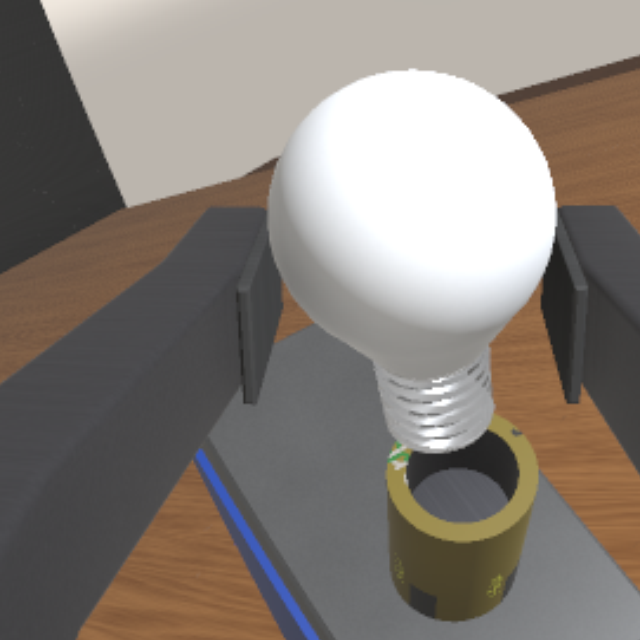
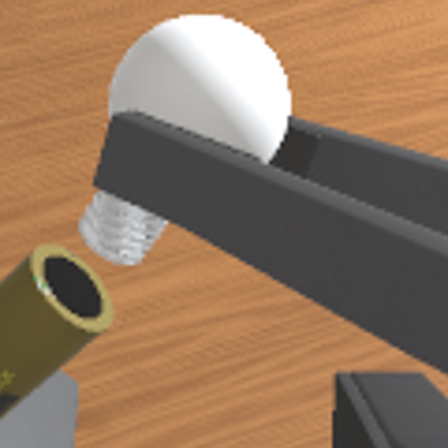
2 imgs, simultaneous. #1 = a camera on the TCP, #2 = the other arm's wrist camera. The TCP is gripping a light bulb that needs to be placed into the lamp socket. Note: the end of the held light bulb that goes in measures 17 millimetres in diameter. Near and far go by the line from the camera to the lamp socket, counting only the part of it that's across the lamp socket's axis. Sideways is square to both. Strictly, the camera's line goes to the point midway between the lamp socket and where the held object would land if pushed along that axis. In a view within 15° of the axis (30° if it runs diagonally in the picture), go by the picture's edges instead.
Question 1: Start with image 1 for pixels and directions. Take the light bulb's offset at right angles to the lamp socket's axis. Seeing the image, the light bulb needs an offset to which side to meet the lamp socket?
The right

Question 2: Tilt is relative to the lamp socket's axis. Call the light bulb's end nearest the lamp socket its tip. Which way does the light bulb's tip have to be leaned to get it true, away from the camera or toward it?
Away

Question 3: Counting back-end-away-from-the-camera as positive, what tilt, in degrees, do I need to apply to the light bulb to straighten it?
-11 degrees

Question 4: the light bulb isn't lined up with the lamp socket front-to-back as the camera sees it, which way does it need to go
forward, toward the camera

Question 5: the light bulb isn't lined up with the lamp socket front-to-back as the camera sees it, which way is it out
back, away from the camera

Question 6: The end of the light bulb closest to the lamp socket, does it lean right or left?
It leans right.

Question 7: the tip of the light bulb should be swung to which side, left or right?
left

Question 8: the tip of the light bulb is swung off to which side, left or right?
right
